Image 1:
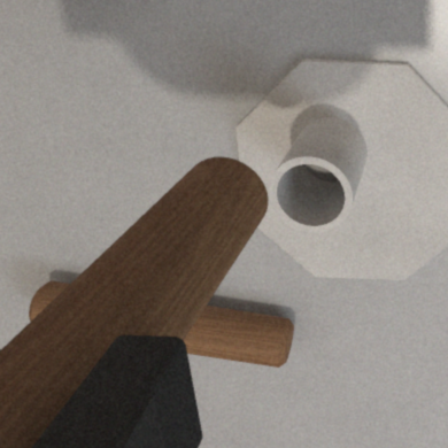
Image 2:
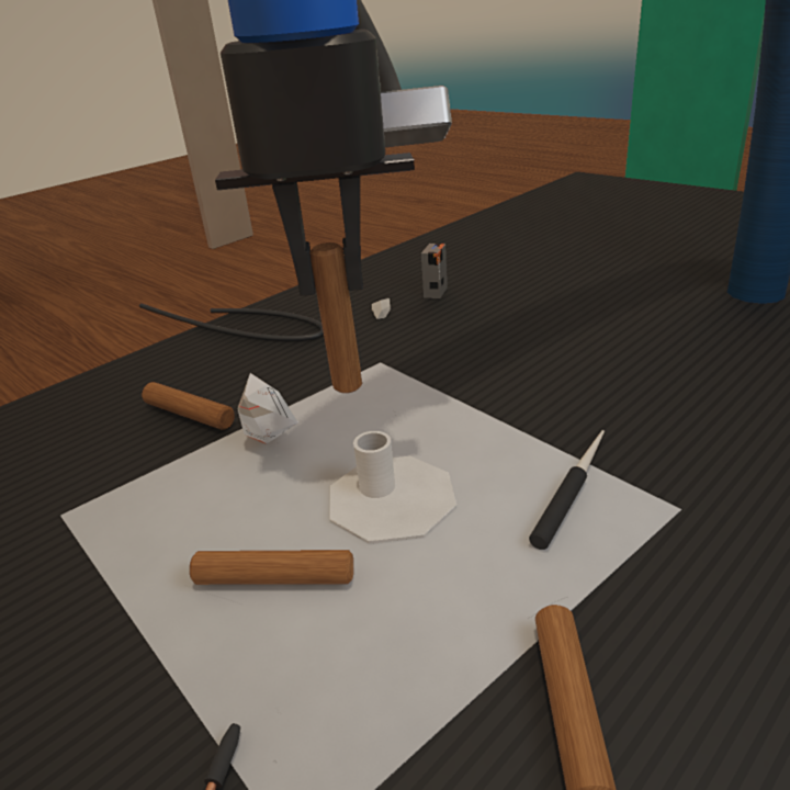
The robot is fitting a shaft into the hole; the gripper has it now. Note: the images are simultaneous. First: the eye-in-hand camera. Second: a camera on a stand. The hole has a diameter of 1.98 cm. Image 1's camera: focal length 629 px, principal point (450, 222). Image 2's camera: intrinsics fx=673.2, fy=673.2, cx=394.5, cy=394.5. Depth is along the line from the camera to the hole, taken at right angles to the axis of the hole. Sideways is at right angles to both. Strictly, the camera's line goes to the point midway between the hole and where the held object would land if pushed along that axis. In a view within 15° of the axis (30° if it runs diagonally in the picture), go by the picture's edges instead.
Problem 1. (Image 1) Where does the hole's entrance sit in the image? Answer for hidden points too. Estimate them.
(310, 195)
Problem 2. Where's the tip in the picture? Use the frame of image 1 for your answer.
(229, 192)
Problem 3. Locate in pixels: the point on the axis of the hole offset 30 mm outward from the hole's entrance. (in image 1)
(287, 245)
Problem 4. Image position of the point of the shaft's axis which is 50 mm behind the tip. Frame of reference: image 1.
(125, 317)
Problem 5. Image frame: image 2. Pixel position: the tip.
(348, 387)
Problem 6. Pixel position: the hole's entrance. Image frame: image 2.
(372, 441)
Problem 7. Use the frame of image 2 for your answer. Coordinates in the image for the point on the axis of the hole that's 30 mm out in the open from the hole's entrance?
(367, 402)
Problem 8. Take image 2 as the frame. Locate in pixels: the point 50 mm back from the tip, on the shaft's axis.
(336, 316)
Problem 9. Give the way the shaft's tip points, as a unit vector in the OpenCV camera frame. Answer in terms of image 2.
[0.10, 0.85, 0.51]
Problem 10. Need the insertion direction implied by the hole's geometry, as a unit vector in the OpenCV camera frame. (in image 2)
[0.08, 0.85, 0.51]
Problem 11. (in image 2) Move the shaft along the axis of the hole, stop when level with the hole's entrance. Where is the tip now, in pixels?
(353, 430)
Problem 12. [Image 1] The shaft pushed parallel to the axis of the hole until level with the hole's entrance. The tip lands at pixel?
(266, 143)
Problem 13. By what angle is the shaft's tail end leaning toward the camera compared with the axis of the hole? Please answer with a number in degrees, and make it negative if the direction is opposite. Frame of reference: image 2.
0
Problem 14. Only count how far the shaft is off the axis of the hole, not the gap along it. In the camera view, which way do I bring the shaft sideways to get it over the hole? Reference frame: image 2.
To the right
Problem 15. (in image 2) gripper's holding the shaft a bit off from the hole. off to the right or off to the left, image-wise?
to the left
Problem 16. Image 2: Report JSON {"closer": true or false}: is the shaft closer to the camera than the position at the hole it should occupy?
{"closer": false}
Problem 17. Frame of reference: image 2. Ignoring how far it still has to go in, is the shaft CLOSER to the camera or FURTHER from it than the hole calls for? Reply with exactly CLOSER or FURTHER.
FURTHER
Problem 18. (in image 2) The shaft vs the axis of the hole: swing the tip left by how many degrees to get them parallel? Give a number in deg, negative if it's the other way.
1
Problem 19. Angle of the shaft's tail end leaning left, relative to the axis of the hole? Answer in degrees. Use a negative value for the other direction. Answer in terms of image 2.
1
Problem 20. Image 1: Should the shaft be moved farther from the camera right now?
Yes
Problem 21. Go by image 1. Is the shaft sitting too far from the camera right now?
No
